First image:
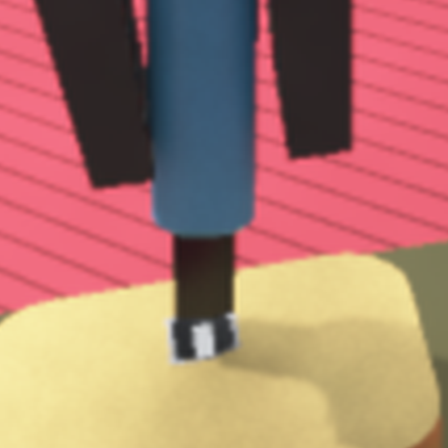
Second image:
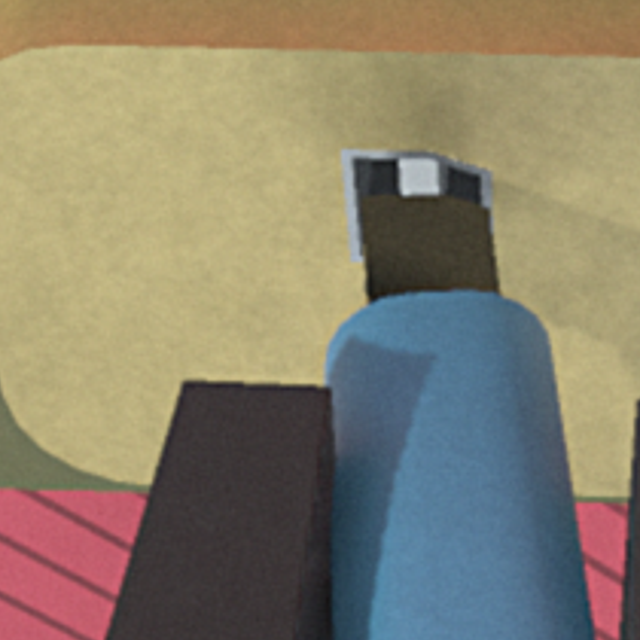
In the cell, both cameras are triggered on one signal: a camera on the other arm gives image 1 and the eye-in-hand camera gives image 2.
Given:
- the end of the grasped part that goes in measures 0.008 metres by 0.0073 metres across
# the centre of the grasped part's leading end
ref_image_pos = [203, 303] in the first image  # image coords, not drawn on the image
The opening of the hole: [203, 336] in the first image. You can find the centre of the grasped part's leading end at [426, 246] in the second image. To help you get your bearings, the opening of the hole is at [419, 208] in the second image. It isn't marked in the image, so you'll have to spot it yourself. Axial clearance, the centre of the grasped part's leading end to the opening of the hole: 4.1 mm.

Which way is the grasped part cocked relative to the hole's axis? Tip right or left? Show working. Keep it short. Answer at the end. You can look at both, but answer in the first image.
Tip at [203, 303]
30 mm back along its center line: [201, 54]
If it were straight, that would be at [165, 74]
The difference has a component of 39.3 px right
At about 9.3 px/mm, that's 39.3 / 9.3 = 4.2 mm
Its tail end leans asin(4.2 / 30) = 8° that way, so its tip points left
So: left
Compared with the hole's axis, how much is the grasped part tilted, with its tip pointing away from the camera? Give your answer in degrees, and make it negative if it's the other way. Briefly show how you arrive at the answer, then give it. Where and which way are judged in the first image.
If it were straight, the grasped part would be seen about 54° from end-on
It's seen about 61° from end-on
Its tail end leans 61 - 54 = 7° away from the camera, so its tip points towards the camera
So: -7
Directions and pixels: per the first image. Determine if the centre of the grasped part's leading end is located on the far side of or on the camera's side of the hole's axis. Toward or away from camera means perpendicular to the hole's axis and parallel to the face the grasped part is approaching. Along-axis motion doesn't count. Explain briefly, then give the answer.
The first image: tip at [203, 303], hole at [203, 336]
The second image: tip at [426, 246], hole at [419, 208]
Let g be the gap along the axis, d the offset away from the first image's camera, and s the offset to the right in the first image
s ≈ 0.8 mm
In the first image it looks 3.8 mm out along the axis: 0.79 g + 0.61 d = 3.8
In the second image it looks 2.1 mm out along the axis: 0.71 g - 0.7 d - 0.1 s = 2.1
Solving: g = 4.0 mm, d = 1.0 mm
So: far side
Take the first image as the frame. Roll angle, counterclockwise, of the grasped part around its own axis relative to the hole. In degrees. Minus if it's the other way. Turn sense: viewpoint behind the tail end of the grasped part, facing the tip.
-2
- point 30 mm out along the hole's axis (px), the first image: [165, 115]
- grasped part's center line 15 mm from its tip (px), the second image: [442, 422]
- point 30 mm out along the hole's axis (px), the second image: [371, 632]
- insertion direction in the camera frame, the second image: [0.02, -0.68, 0.74]
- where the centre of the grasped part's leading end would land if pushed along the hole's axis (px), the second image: [431, 196]
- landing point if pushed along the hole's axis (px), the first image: [208, 330]
